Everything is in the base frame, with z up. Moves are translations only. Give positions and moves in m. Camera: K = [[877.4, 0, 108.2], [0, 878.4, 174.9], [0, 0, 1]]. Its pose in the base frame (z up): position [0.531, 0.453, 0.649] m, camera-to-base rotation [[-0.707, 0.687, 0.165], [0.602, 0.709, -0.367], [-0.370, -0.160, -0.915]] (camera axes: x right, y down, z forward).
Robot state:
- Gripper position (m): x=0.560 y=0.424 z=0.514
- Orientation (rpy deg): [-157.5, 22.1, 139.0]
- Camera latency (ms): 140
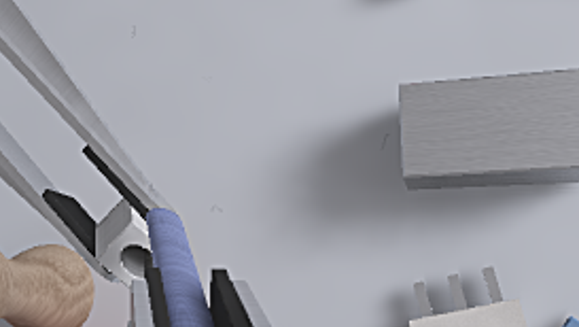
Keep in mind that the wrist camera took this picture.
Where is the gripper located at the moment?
x=0.560 y=0.424 z=0.514
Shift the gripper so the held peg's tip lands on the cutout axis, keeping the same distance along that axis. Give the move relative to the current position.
x=0.012 y=0.005 z=-0.003
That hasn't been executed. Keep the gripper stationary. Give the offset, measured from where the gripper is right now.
x=0.000 y=0.000 z=0.000
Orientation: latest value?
[-157.5, 22.1, 139.0]
